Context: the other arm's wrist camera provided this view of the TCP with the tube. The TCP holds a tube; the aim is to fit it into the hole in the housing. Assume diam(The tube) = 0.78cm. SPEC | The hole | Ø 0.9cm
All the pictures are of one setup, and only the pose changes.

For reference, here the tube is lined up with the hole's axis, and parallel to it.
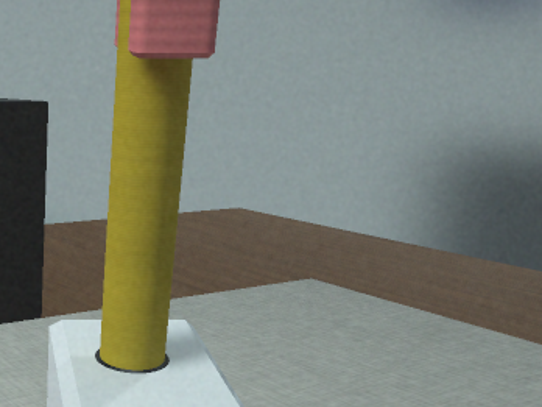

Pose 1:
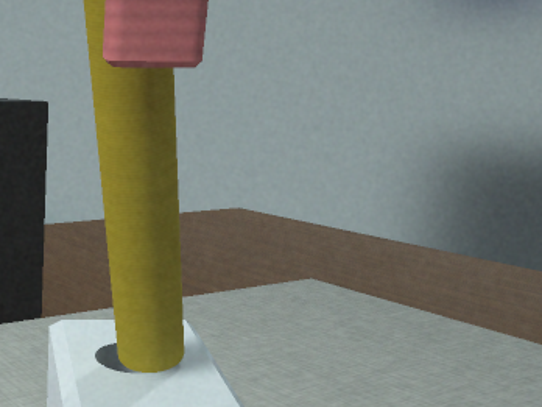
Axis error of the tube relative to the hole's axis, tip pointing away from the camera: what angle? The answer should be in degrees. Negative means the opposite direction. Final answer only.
13

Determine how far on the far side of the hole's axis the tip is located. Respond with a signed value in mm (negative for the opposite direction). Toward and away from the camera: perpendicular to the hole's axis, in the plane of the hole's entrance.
-0.7

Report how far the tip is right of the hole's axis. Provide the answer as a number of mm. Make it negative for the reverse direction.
2.2
